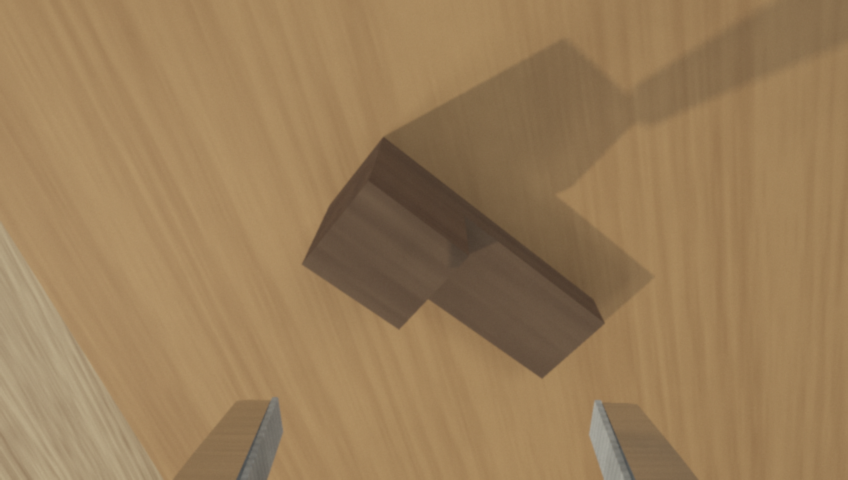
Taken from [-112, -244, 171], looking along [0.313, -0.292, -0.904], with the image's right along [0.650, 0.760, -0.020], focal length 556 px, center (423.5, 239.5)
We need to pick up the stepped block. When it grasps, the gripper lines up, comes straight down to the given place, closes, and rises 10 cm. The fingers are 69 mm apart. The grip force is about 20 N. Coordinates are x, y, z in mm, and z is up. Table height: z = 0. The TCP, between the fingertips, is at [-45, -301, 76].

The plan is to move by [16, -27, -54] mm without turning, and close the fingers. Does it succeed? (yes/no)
no

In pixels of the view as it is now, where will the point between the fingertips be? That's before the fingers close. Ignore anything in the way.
[404, 368]
